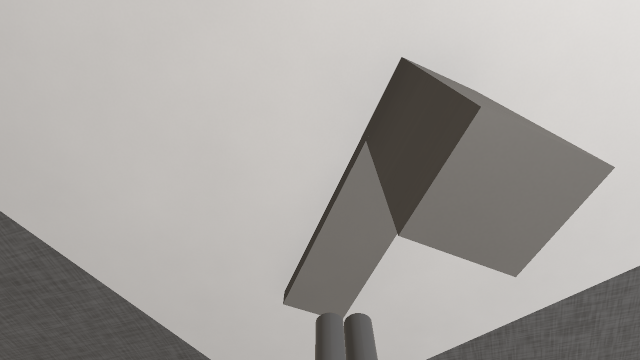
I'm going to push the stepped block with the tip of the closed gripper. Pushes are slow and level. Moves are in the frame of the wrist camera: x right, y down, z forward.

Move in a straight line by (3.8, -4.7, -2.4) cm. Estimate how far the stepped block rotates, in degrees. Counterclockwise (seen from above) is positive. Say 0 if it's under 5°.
0

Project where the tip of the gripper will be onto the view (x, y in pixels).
(497, 186)
